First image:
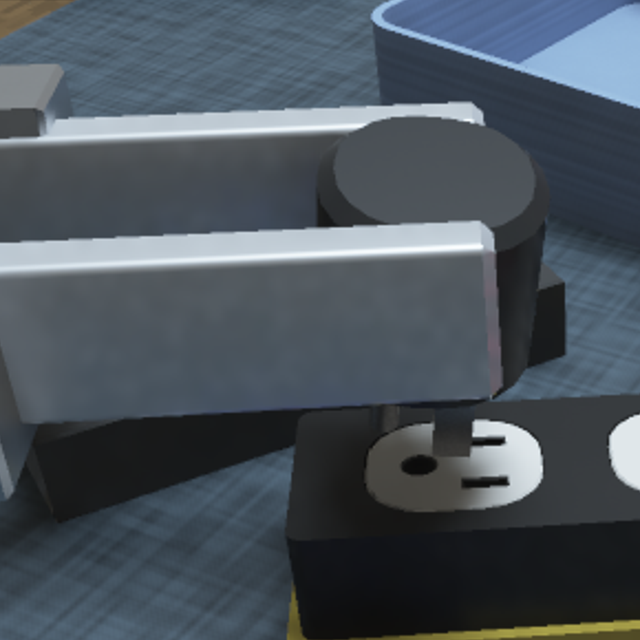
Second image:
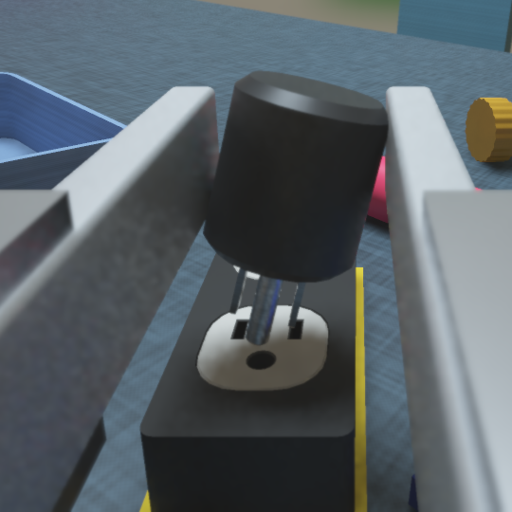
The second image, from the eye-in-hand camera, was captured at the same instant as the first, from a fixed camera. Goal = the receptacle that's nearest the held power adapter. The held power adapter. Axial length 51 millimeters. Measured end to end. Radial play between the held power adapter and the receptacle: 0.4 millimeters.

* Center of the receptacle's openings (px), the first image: (453, 463)
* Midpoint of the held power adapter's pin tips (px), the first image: (419, 425)
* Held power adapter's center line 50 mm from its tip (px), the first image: (435, 179)
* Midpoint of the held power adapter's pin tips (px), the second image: (260, 326)
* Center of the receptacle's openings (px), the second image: (265, 342)
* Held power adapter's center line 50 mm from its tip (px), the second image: (315, 95)
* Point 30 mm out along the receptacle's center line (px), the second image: (258, 218)
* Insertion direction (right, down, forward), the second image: [0.00, 0.95, 0.31]
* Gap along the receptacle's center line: 7.9 mm
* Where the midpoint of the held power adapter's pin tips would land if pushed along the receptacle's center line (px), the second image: (262, 357)
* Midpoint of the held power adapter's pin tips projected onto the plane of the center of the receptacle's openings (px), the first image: (423, 465)
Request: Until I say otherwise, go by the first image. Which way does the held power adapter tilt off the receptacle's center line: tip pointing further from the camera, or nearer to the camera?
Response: Further
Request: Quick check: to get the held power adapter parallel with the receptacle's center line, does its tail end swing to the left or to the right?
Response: Left
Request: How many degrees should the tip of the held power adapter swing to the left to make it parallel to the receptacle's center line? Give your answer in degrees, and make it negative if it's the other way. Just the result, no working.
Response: -7
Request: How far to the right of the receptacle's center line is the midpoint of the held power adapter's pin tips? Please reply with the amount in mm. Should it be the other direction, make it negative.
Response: -5.2
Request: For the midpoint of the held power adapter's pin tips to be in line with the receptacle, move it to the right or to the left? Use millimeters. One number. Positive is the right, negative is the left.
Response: 5.2
